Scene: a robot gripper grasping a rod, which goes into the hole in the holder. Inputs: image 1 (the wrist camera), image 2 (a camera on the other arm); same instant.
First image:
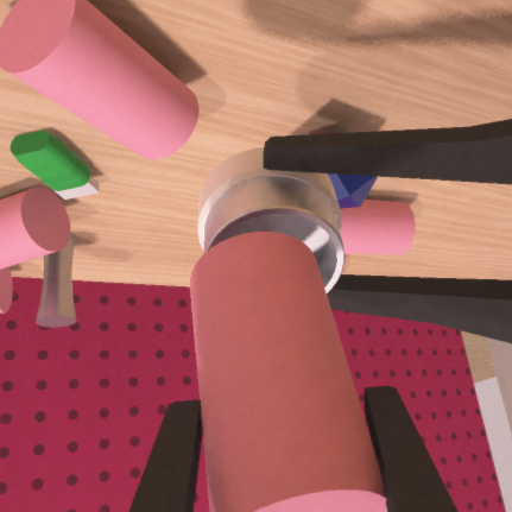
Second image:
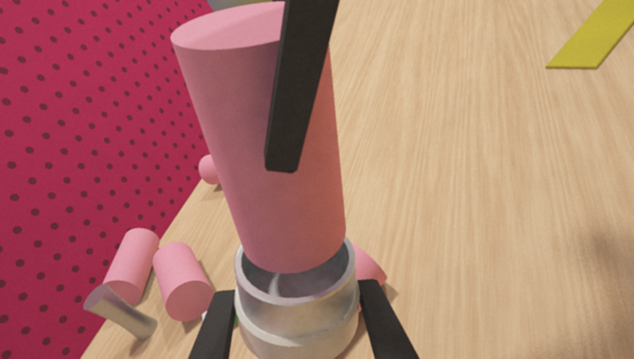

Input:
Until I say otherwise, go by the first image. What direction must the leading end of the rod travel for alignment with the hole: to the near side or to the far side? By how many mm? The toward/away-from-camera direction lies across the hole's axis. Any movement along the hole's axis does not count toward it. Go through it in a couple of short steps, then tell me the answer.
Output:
The first image: tip at (255, 278), hole at (275, 264)
The second image: tip at (293, 230), hole at (295, 255)
Let g be the gap along the axis, d the offset away from the first image's camera, and s the offset to the right in the first image
s ≈ -4.8 mm
In the first image it looks 2.4 mm out along the axis: 0.65 g + 0.76 d + 0.02 s = 2.4
In the second image it looks 0.0 mm across the axis (right is positive): -1.0 d + 0.08 s = 0.0
Solving: g = 4.3 mm, d = -0.4 mm
So: Far side, 0.4 mm
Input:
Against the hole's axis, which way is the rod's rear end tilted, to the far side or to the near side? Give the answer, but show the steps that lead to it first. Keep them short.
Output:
Tip at (255, 278)
30 mm back along its center line: (278, 399)
If it were straight, that would be at (264, 390)
The difference has a component of 12.0 px to the far side
At about 3.5 px/mm, that's 12.0 / 3.5 = 3.4 mm
Its rear end leans asin(3.4 / 30) = 7° that way, so its tip points to the near side
So: Far side
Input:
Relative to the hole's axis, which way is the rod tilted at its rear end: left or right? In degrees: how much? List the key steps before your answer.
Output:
Tip at (255, 278)
30 mm back along its center line: (278, 399)
If it were straight, that would be at (264, 390)
The difference has a component of 13.4 px right
At about 5.58 px/mm, that's 13.4 / 5.58 = 2.4 mm
Its rear end leans asin(2.4 / 30) = 5° that way, so its tip points left
So: Right, 5 degrees
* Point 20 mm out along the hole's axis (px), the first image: (283, 330)
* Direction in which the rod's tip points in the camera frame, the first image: [-0.21, -0.67, 0.71]
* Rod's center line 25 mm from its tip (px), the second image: (277, 153)
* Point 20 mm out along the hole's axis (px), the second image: (291, 191)
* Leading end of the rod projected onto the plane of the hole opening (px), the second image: (294, 242)
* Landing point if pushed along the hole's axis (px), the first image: (254, 265)
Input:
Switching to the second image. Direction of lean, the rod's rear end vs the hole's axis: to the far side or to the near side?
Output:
Near side
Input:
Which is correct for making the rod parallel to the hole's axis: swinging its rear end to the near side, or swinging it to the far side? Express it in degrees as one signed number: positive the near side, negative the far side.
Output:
-5
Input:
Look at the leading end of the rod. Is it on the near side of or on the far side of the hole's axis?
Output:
Far side
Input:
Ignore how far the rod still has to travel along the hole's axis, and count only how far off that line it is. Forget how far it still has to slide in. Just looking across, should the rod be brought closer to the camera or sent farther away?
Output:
closer
